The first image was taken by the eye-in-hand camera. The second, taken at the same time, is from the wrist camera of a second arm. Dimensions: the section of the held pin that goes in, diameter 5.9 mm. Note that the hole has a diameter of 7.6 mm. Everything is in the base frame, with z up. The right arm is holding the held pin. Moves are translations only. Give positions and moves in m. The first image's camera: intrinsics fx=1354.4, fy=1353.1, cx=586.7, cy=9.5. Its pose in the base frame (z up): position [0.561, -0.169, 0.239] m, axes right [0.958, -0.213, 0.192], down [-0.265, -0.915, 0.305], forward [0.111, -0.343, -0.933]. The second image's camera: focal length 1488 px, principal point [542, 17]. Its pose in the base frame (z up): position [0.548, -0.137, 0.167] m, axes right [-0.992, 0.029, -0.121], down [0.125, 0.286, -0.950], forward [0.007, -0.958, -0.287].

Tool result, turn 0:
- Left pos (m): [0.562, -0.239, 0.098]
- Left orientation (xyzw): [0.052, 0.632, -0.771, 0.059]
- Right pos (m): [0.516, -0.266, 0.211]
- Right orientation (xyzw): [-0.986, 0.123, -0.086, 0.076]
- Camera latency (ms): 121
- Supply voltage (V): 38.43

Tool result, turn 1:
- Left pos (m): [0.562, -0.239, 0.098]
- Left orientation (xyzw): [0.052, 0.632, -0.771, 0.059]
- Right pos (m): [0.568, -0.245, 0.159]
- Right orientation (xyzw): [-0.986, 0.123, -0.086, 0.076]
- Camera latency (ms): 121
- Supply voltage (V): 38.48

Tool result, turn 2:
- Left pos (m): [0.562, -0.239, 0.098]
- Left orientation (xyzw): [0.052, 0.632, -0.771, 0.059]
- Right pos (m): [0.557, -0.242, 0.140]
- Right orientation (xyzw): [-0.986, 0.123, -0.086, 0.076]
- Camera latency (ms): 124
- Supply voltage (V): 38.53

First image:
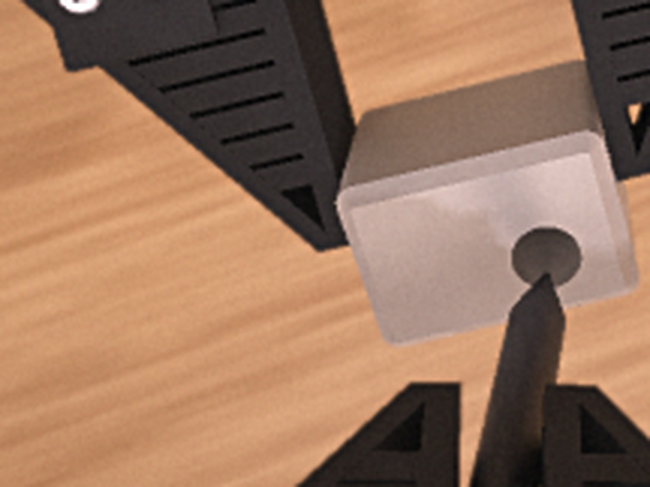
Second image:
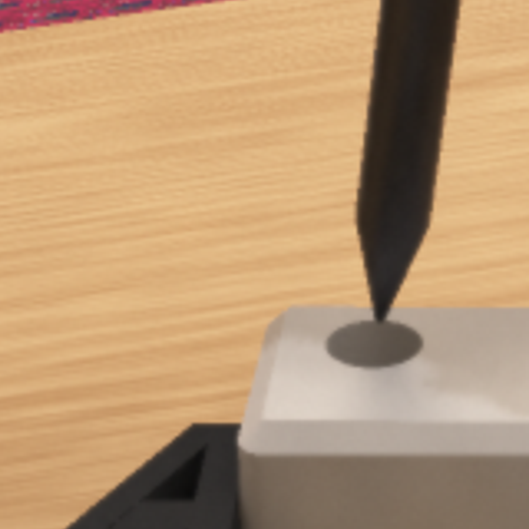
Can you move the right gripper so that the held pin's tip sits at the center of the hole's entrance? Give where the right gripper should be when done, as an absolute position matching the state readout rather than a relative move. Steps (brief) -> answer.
Now at [0.557, -0.242, 0.140]
Move by [0.001, 0.001, -0.001]
x: 0.557 + 0.001 = 0.558
y: -0.242 + 0.001 = -0.241
z: 0.140 - 0.001 = 0.139
Answer: [0.558, -0.241, 0.139]

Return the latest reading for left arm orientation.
[0.052, 0.632, -0.771, 0.059]

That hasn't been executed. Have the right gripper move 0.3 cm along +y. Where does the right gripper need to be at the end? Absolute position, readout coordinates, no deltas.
[0.557, -0.239, 0.140]
